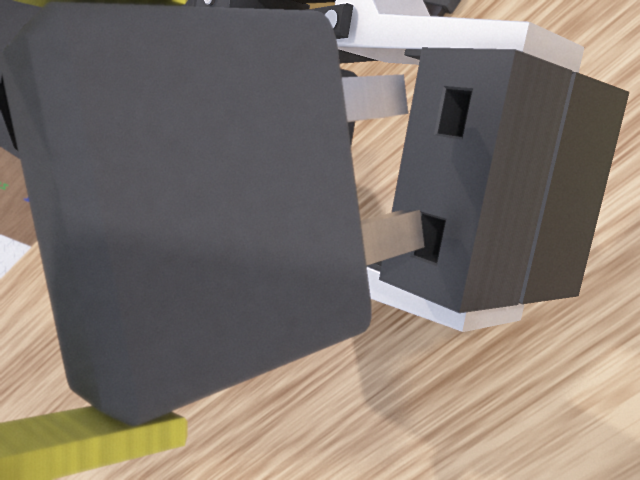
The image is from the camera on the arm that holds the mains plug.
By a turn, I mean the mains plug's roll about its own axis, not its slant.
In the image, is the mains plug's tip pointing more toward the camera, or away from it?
Away
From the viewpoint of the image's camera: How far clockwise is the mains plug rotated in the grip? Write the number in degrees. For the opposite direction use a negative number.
1
